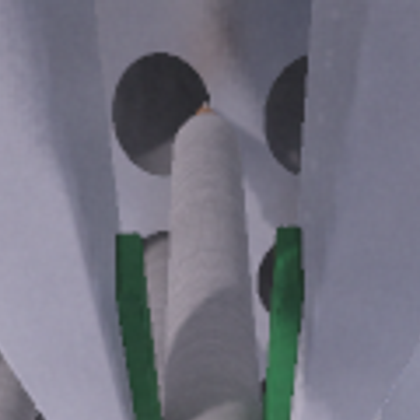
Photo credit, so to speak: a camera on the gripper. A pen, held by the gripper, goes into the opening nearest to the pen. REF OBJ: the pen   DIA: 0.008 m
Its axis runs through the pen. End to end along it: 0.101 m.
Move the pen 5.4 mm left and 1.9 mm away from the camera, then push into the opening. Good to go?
No. Swing the pen's tail end 3 degrees away from the camera, pivoting on its leading end. Then make that move, and slide it straight in.
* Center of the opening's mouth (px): [162, 117]
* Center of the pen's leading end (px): [205, 107]
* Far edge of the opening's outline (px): [157, 175]
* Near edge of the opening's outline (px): [167, 53]
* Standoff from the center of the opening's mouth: 0.2 mm
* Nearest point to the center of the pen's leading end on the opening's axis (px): [162, 118]
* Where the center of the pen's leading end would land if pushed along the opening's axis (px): [205, 106]
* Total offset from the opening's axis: 5.7 mm
